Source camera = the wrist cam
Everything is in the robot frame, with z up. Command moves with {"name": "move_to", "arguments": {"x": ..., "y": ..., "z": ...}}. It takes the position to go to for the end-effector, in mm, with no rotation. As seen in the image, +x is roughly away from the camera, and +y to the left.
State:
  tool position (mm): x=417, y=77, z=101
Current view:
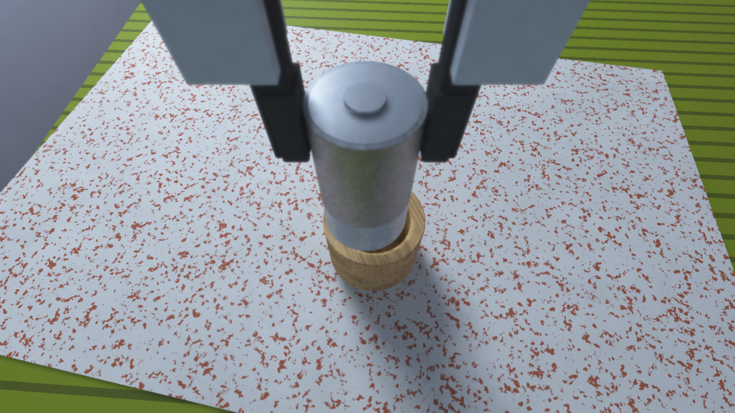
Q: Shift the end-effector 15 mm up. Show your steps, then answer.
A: Now at x=417, y=77, z=101
Move by x=0, y=0, z=15
x: 417 + 0 = 417
y: 77 + 0 = 77
z: 101 + 15 = 116
=> {"name": "move_to", "arguments": {"x": 417, "y": 77, "z": 116}}
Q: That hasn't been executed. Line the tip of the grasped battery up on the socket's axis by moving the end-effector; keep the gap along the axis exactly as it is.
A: {"name": "move_to", "arguments": {"x": 427, "y": 74, "z": 101}}
